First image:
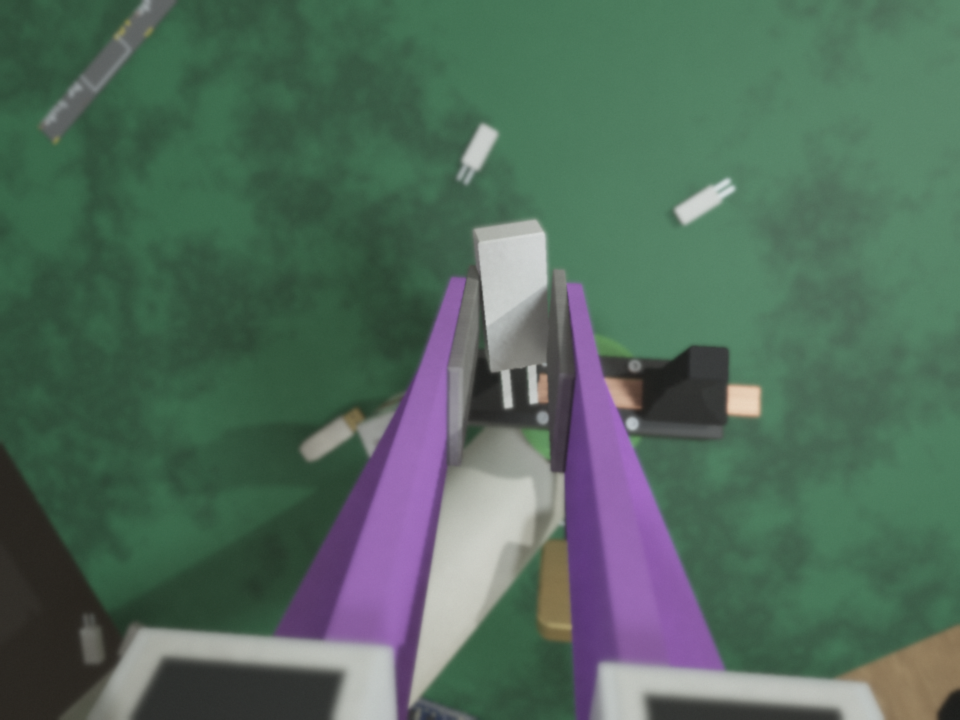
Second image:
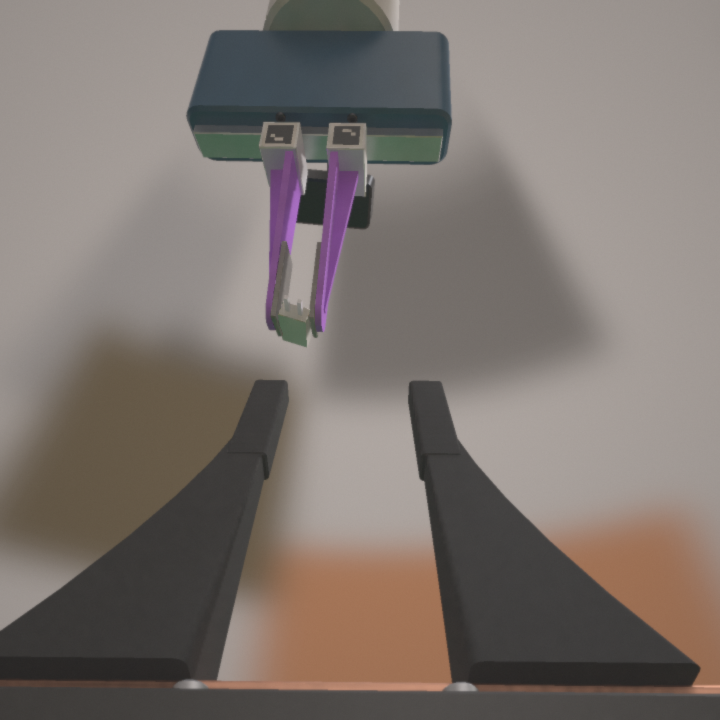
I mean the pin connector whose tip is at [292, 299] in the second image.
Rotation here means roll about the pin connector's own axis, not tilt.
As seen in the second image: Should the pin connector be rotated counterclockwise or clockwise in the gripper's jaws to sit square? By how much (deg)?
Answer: counterclockwise, 13°

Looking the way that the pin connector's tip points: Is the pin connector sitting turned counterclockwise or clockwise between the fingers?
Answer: counterclockwise

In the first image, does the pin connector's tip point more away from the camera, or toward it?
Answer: away
